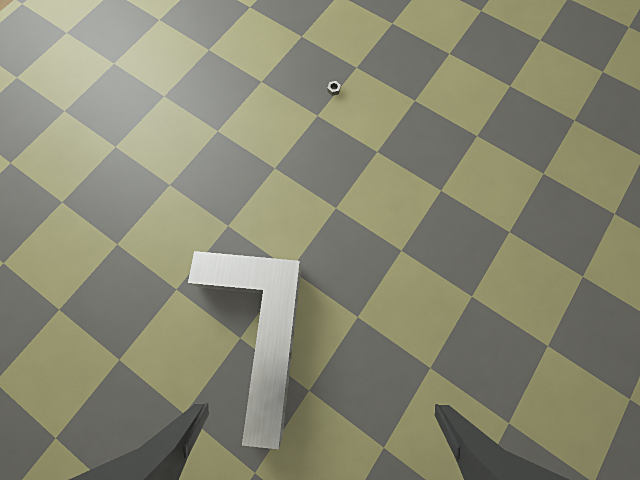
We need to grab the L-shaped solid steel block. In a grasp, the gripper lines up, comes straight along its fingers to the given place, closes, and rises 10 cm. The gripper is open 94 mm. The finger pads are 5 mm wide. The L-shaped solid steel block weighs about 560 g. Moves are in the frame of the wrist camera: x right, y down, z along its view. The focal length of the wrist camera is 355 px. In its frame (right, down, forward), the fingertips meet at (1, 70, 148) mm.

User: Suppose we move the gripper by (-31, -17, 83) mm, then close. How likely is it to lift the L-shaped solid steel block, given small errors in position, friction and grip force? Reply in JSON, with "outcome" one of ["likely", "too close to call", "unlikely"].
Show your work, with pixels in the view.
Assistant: Open fingertips: (200, 322) and (345, 322)
Their height above the table: 12 mm
Way in: clear.
The fingers overlap it by 12 mm from their tips.
Width at the pads: 21 mm
Once gripped, the pads press on it about 5° from head-on.
Weight: about 560 g
Center of mass: (261, 323)
The pads can hold that.
Answer: {"outcome": "likely"}
